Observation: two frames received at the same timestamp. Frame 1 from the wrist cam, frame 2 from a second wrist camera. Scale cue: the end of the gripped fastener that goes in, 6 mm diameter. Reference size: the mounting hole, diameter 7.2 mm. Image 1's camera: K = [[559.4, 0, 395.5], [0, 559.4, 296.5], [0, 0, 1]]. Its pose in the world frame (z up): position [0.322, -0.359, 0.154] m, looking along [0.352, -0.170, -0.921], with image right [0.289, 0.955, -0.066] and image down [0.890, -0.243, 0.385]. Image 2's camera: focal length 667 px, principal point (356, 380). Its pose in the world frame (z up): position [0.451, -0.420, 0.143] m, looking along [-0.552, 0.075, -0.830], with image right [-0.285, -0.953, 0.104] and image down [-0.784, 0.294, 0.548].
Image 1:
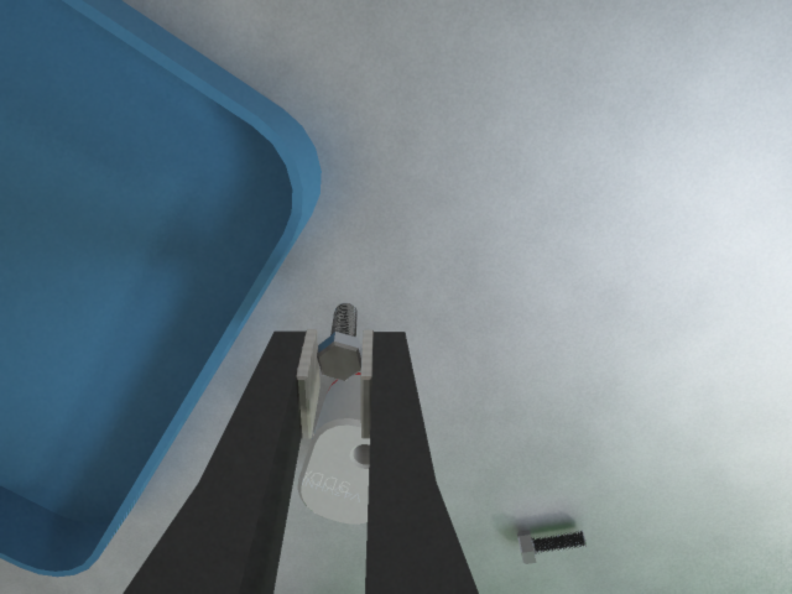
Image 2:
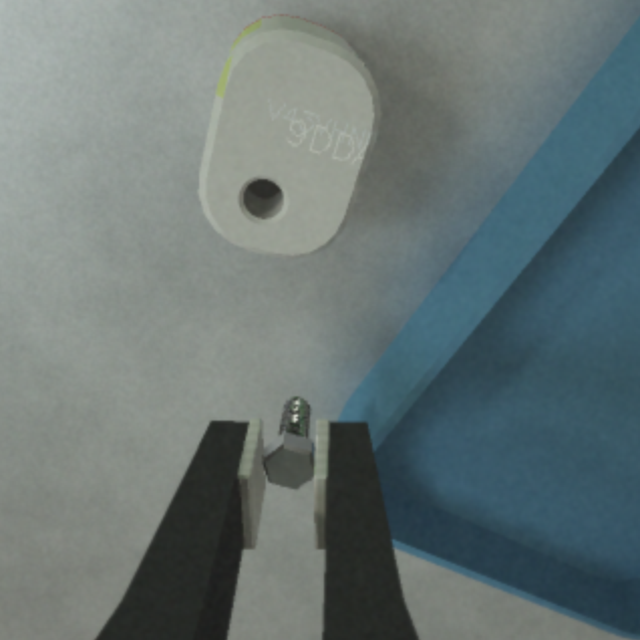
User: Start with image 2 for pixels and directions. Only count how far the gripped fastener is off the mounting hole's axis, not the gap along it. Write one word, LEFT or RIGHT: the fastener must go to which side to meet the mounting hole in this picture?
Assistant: LEFT
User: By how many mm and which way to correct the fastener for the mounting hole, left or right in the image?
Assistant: 5.4 mm left
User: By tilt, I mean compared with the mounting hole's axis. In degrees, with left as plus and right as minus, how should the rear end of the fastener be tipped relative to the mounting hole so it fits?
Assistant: -5.0°
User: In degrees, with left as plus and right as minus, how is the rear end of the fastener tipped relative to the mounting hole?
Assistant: +5.0°
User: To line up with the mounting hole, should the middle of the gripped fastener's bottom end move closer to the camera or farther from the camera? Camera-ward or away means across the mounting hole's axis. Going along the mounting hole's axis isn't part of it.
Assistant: Closer
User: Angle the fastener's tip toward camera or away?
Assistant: toward
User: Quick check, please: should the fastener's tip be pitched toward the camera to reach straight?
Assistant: Yes
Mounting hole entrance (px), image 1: (365, 456)
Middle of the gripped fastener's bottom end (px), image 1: (346, 312)
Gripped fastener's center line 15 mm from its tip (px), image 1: (342, 344)
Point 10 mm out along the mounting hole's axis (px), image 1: (360, 480)
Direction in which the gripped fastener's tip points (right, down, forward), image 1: [-0.02, -0.47, 0.88]
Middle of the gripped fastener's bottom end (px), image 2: (297, 407)
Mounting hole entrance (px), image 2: (263, 200)
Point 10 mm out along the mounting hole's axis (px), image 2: (262, 220)
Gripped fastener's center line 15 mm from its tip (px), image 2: (292, 447)
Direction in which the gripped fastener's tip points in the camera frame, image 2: [-0.02, -0.47, 0.88]
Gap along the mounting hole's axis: 0.5 mm
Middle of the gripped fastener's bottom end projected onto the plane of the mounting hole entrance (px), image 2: (296, 406)
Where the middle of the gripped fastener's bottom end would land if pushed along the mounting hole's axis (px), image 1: (346, 311)
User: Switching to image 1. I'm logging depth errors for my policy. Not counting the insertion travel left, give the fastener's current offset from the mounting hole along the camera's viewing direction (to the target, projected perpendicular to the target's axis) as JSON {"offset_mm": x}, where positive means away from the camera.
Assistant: {"offset_mm": -42.6}
